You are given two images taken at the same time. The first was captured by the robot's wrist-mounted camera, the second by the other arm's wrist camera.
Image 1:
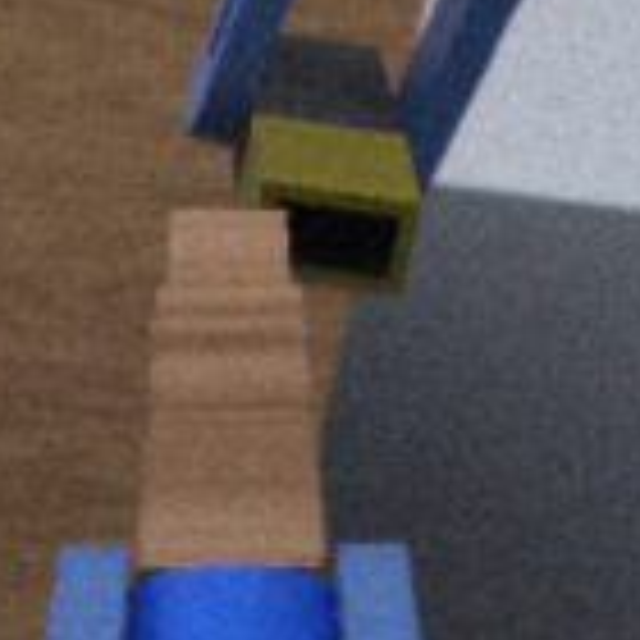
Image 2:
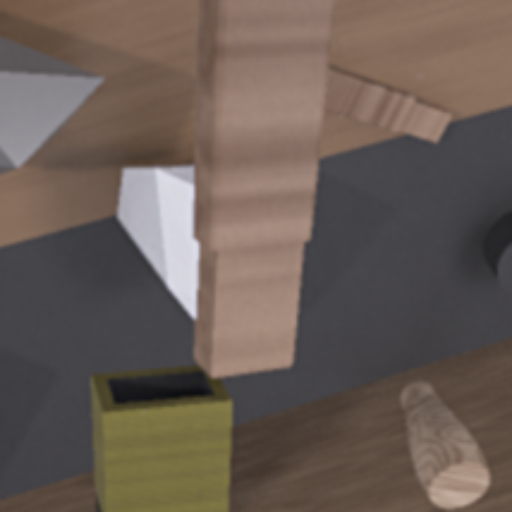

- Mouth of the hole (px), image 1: [332, 239]
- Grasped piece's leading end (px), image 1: [228, 234]
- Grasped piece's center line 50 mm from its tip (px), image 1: [231, 573]
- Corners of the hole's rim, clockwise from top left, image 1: [276, 198], [402, 216], [387, 279], [263, 261]
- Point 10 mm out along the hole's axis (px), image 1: [341, 291]
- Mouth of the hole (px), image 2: [160, 387]
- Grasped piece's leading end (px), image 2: [242, 363]
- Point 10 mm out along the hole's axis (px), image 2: [160, 302]
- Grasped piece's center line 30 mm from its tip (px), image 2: [262, 78]
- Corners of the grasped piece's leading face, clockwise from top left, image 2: [196, 361], [271, 350], [289, 366], [212, 378]
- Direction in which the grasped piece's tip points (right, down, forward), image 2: [-0.02, 0.85, 0.53]
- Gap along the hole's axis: 2.0 mm
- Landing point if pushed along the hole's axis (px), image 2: [242, 379]
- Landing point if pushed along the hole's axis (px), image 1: [227, 224]
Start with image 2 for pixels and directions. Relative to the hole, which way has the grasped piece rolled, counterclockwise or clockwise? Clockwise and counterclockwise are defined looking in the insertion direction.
Counterclockwise
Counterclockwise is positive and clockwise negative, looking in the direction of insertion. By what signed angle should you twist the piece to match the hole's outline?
-11°
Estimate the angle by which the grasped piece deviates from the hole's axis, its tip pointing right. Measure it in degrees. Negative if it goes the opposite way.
-1
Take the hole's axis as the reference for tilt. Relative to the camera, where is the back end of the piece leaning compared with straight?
Away from the camera
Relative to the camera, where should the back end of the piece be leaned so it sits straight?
Toward the camera
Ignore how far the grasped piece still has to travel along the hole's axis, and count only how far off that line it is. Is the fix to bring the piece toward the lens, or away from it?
Toward the lens, 2.1 mm.
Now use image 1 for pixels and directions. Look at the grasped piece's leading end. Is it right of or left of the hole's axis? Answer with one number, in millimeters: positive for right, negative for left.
-8.9
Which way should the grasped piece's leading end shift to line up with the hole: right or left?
Right
